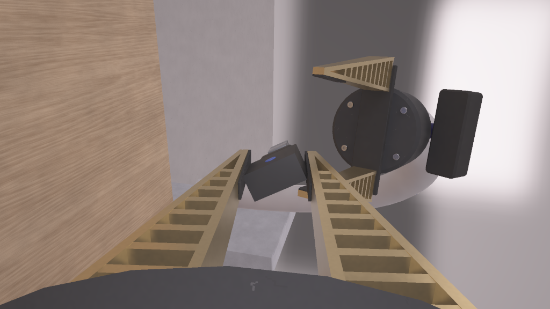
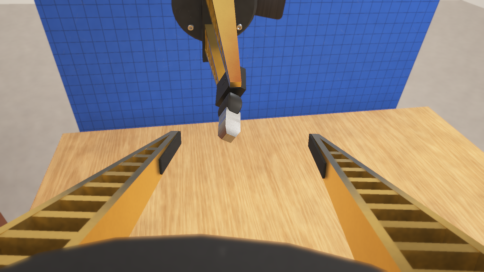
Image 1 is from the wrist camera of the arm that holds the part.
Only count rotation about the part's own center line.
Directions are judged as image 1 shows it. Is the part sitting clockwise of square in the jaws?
No
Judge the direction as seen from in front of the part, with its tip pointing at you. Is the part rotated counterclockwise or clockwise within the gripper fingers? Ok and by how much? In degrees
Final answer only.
26° clockwise
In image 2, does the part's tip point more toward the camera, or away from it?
Toward
